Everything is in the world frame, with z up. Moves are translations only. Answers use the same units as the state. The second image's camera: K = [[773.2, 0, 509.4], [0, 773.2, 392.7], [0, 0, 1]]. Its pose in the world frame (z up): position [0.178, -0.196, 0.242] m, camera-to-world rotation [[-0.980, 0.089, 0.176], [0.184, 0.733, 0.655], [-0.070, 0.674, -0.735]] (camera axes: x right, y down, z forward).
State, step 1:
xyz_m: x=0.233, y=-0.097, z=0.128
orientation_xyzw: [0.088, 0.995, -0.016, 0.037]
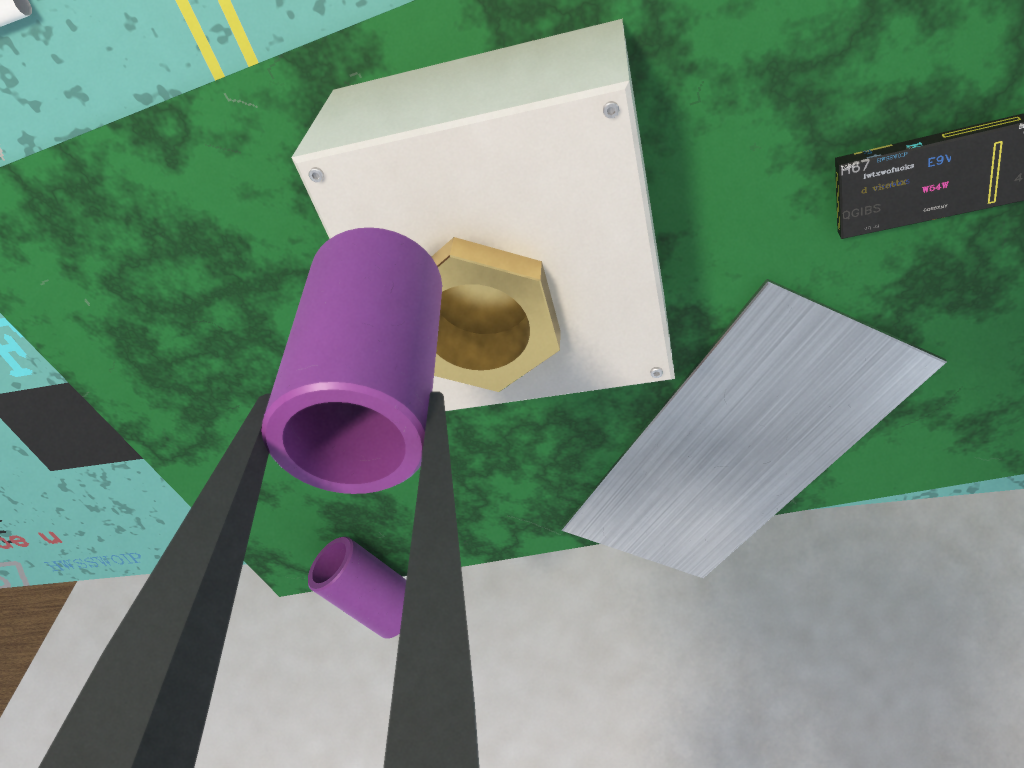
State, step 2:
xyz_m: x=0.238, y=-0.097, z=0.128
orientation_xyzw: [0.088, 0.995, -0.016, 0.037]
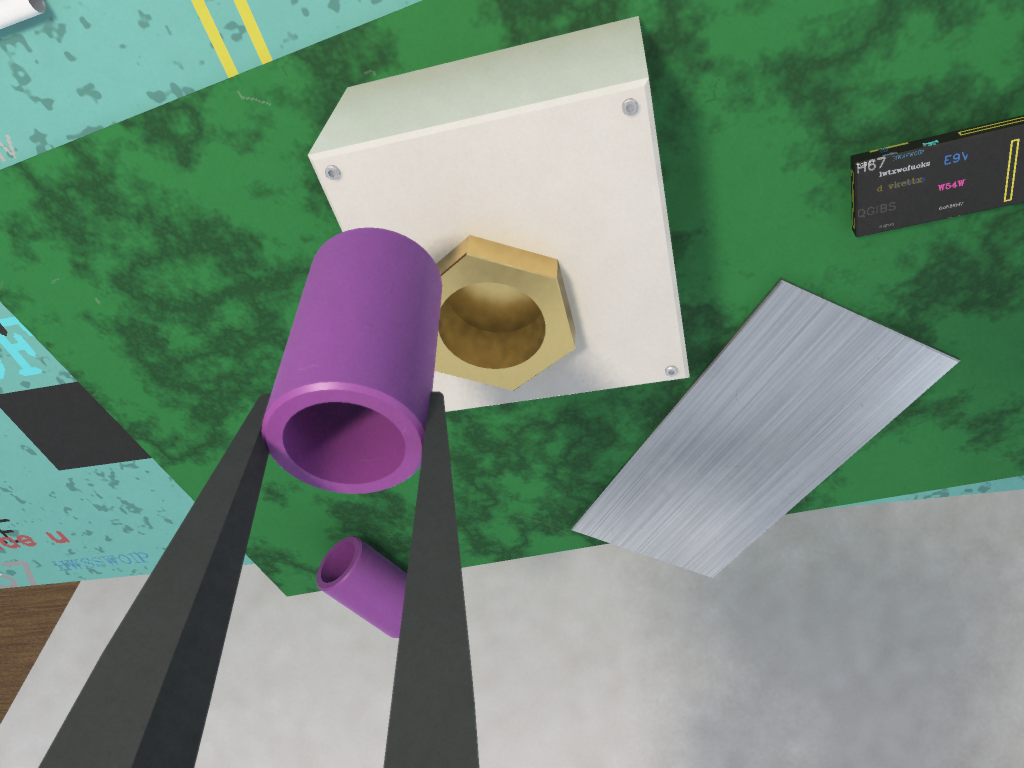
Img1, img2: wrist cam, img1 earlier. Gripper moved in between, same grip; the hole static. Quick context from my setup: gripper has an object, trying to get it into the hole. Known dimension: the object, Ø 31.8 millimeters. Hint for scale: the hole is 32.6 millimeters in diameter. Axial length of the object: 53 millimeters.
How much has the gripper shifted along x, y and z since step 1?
x=0.005, y=0.000, z=0.000
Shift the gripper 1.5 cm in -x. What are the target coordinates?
x=0.223, y=-0.097, z=0.128
